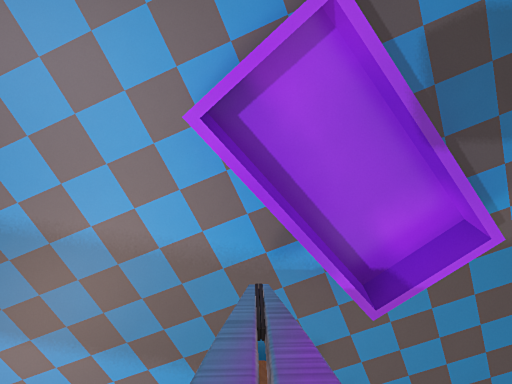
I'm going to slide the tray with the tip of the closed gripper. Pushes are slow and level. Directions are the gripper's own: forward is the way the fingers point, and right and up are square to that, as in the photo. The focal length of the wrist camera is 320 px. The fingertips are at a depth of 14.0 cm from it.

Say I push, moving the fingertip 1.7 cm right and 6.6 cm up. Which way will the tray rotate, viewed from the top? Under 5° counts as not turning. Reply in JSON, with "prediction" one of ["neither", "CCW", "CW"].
{"prediction": "CW"}

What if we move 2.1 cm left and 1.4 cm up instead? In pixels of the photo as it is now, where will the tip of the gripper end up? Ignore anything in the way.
(207, 262)

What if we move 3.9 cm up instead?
(259, 207)
